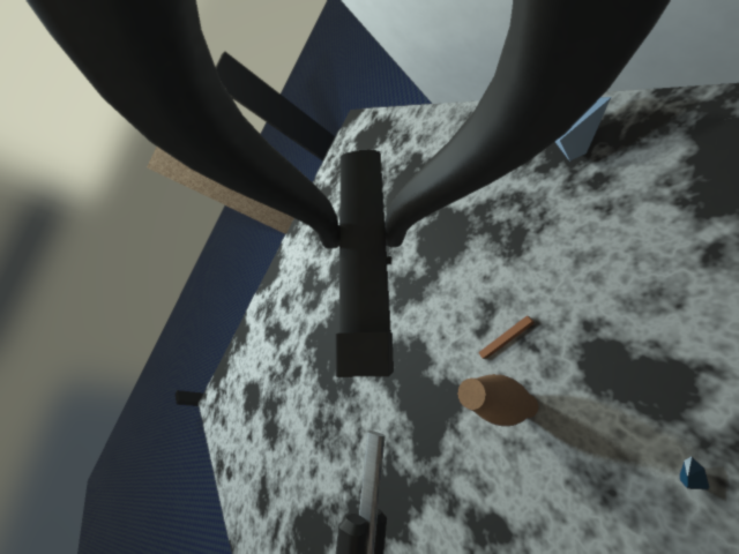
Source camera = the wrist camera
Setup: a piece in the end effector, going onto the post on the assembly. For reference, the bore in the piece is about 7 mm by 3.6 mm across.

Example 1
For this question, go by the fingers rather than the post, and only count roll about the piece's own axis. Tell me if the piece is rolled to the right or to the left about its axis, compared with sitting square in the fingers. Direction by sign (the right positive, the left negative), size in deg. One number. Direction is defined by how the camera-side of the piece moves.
-10

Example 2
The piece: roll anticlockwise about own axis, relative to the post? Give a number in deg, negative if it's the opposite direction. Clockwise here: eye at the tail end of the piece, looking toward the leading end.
30

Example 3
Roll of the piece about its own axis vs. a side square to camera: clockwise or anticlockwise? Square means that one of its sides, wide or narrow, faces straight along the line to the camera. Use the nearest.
clockwise

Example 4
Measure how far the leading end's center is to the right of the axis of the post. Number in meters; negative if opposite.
-0.005

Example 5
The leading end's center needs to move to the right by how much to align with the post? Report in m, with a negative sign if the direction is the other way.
0.005

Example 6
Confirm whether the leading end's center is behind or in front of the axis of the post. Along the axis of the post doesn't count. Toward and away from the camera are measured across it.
in front

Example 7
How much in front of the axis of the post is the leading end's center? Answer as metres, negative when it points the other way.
0.004

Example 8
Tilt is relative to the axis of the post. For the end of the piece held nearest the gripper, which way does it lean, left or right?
left

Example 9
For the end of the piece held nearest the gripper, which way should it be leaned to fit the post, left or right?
right
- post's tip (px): (376, 433)
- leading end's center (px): (365, 374)
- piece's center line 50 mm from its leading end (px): (362, 227)
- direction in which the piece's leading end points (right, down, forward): [0.03, 0.98, -0.19]
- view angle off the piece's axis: 84 degrees
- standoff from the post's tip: 0.018 m
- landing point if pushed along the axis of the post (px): (359, 435)
